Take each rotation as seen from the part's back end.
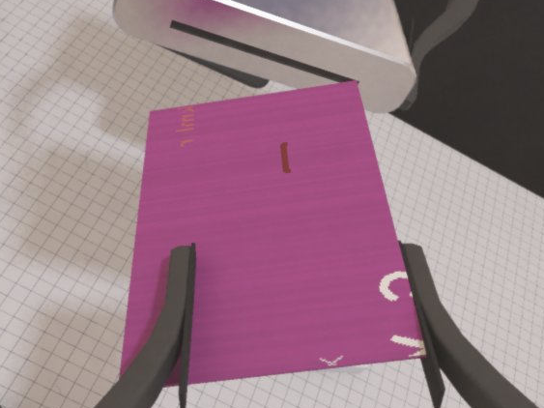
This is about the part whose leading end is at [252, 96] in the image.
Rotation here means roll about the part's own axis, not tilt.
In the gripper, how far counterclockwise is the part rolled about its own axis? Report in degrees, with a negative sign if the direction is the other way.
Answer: +8
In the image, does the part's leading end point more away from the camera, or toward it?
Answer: Away
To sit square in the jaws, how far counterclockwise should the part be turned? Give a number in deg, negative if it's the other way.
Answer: -8
